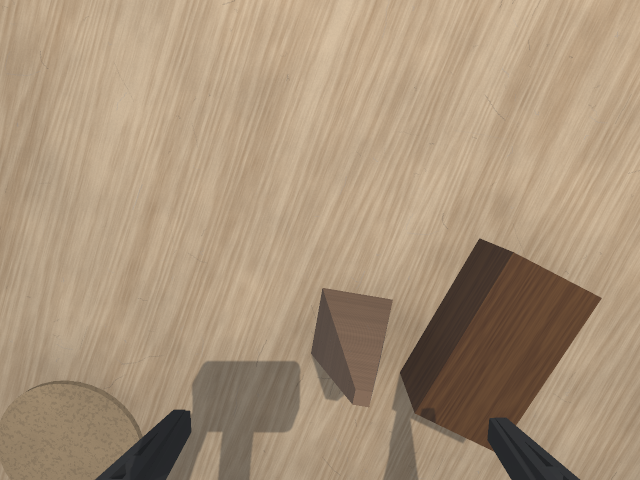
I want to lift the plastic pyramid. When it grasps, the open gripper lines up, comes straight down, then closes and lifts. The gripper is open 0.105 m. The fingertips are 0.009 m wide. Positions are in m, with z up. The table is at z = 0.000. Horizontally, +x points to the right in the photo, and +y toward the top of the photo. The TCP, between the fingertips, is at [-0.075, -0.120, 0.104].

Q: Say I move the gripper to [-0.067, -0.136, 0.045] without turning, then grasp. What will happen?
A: It's held firmly, and lifts cleanly.

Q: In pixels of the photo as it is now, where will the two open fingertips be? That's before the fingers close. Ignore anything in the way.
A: [249, 374] and [451, 379]

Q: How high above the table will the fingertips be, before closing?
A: 0.045 m

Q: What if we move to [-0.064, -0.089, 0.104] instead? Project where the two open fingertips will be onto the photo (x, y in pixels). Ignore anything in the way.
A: [218, 338] and [527, 344]

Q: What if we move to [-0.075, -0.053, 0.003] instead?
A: [246, 207] and [423, 210]

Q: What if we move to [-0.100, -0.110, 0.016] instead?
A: [201, 307] and [380, 310]

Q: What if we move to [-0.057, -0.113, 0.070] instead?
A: [257, 355] and [495, 360]

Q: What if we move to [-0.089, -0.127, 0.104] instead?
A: [153, 437] and [446, 445]

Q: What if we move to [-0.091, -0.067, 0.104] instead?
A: [133, 278] and [450, 283]

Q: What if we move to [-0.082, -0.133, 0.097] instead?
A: [181, 438] and [456, 445]
